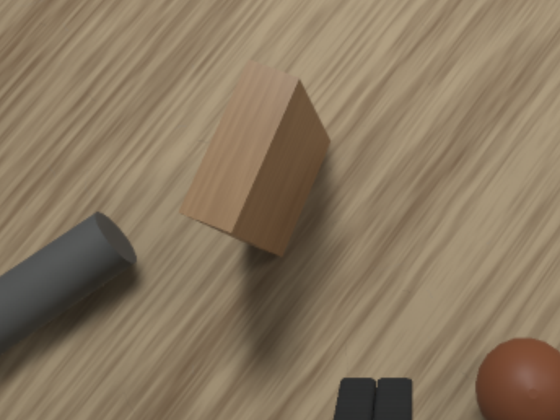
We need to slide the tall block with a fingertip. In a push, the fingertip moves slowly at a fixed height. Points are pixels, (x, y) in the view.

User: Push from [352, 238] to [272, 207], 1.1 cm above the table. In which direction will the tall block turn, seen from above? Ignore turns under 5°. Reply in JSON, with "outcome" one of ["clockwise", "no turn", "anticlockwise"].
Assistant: {"outcome": "clockwise"}
